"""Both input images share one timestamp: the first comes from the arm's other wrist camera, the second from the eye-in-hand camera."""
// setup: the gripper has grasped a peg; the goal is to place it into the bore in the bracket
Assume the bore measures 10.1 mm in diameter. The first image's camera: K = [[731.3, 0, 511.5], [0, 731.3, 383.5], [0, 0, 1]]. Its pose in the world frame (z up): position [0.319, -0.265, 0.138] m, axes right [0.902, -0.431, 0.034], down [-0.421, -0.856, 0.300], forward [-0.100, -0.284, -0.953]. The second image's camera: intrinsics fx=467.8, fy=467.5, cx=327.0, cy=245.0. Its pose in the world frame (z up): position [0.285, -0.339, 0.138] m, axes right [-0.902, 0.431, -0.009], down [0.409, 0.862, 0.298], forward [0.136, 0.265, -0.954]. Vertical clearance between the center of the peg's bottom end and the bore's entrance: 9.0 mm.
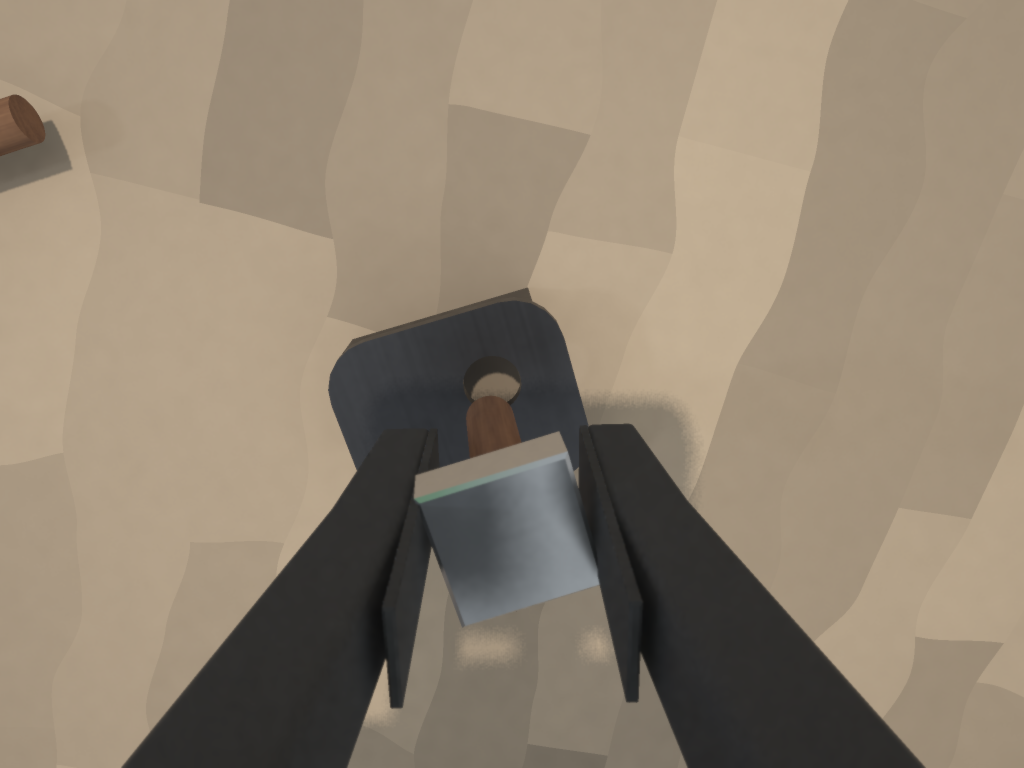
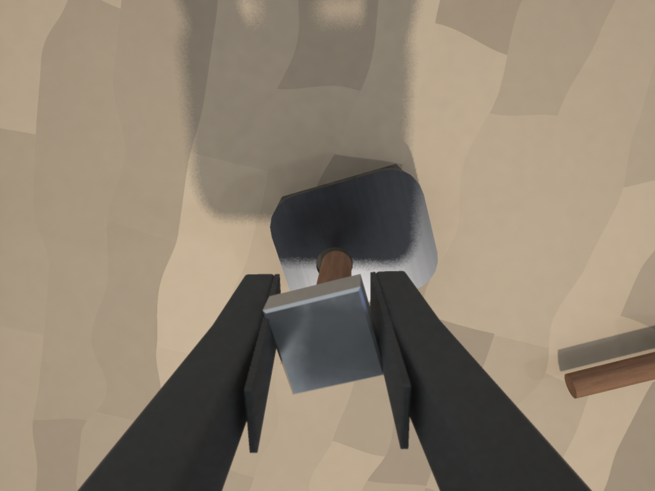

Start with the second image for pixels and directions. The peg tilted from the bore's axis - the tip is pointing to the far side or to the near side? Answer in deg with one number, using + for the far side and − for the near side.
0
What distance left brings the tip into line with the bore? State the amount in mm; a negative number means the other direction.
1
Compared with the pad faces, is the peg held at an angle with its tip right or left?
right
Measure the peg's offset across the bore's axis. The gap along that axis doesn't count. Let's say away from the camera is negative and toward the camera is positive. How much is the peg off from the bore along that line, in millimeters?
+3 mm
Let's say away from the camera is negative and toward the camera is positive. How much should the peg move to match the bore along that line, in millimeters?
-3 mm
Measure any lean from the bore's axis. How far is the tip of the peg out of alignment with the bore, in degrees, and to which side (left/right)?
3 degrees, right
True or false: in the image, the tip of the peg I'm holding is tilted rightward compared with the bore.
True
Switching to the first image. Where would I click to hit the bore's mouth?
(492, 384)
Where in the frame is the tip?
(490, 418)
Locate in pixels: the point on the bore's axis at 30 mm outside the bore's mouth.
(494, 450)
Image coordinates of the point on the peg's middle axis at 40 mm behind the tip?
(513, 541)
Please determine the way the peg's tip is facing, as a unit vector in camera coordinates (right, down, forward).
[-0.09, -0.30, 0.95]
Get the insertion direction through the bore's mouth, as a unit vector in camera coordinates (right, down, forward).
[-0.03, -0.30, 0.95]
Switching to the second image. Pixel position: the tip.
(336, 265)
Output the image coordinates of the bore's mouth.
(334, 264)
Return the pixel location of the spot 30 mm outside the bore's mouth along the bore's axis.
(335, 311)
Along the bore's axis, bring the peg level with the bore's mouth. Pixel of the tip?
(336, 254)
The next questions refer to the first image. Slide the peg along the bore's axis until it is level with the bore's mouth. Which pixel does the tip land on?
(489, 400)
